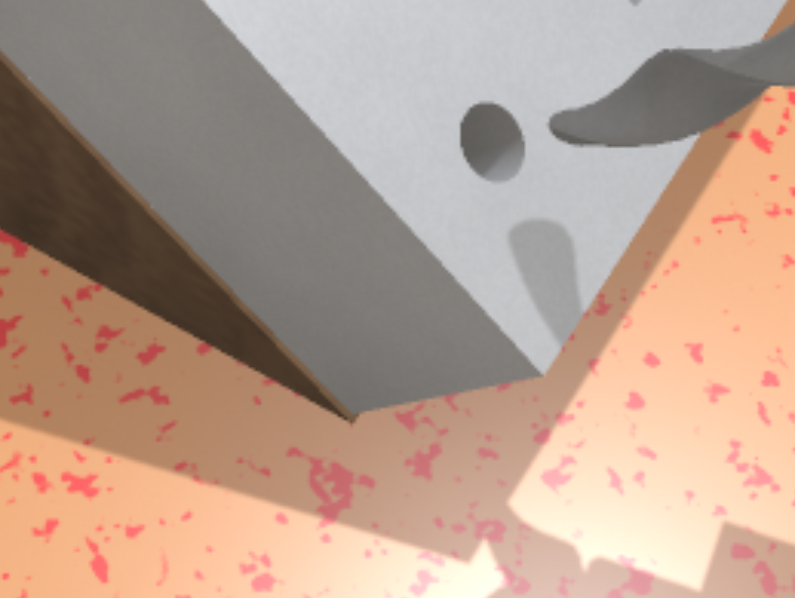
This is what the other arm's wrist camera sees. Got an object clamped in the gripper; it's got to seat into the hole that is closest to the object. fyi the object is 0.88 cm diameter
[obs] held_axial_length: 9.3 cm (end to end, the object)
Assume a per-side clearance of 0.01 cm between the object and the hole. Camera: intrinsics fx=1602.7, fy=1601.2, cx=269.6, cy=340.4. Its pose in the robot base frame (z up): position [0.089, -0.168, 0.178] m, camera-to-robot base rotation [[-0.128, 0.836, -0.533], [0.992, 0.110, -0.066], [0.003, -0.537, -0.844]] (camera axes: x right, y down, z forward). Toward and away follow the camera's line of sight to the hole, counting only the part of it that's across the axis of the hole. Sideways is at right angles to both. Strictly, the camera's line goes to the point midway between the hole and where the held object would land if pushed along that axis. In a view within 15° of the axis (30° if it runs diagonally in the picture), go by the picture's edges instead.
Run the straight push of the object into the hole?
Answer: Not yet. Move the object 2.0 mm toward the top of the picture and 1.7 mm toward the viewer. Then slide it straight in.
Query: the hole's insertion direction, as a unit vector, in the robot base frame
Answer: [-0.26, -0.55, -0.80]
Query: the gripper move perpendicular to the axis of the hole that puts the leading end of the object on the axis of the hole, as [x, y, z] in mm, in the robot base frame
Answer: [-0.2, -2.1, 1.5]
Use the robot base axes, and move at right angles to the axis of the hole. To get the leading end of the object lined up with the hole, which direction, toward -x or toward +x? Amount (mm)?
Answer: 0.2 mm -x
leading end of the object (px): [579, 127]
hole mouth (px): [492, 142]
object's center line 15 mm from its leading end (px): [689, 88]
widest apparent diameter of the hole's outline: 83 px
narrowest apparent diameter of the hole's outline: 62 px
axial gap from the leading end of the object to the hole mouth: 11.3 mm
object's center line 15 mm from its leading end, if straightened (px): [685, 86]
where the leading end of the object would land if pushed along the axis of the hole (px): [509, 154]
